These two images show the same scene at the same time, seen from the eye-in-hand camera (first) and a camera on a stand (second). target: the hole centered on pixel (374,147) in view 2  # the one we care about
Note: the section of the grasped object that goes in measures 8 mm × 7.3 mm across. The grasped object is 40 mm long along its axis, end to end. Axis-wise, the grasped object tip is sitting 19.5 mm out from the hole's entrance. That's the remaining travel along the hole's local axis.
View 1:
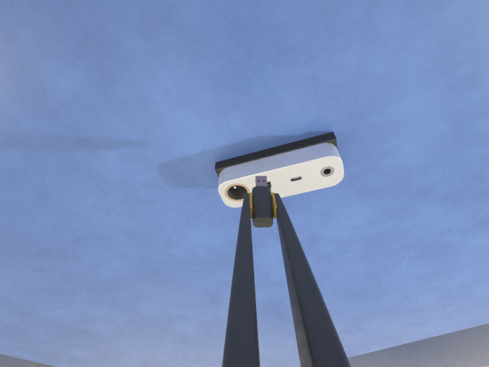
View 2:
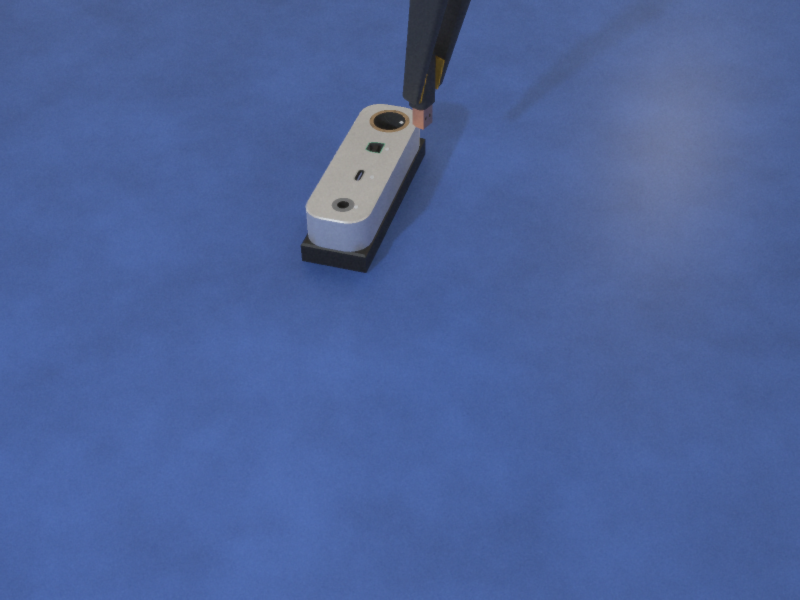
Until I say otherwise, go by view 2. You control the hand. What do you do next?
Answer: Twist the grasped object 17.8 degrees anticlockwise, as seen from its rear end. Move the grasped object 23.9 mm to the left and 8.8 mm away from the viewer. Then guide it straight in.
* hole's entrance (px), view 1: [266, 186]
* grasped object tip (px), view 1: [260, 179]
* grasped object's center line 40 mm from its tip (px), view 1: [262, 222]
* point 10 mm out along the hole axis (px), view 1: [267, 194]
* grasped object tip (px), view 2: [421, 124]
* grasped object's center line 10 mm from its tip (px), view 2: [421, 106]
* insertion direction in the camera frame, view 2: [0.02, 0.74, 0.68]
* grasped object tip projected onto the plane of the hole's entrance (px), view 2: [421, 156]
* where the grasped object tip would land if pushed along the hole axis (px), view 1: [259, 162]
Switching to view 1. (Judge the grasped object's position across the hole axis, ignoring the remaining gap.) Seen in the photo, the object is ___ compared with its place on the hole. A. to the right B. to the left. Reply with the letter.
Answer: B
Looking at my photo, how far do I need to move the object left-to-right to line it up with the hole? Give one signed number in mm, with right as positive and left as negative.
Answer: +3.6 mm
